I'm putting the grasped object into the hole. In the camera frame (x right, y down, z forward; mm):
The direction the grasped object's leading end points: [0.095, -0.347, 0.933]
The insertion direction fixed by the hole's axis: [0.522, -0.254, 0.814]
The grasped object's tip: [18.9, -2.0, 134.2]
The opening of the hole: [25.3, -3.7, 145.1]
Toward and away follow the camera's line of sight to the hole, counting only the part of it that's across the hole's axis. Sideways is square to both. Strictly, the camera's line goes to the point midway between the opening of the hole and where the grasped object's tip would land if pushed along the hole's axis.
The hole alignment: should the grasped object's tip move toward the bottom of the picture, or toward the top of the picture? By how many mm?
down, 1 mm
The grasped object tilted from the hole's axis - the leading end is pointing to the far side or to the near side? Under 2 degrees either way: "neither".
far side
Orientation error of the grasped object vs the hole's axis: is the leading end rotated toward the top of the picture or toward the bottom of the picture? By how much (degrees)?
up, 18 degrees
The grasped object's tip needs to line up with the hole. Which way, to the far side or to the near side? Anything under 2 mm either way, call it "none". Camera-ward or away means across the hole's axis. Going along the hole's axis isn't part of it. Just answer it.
none
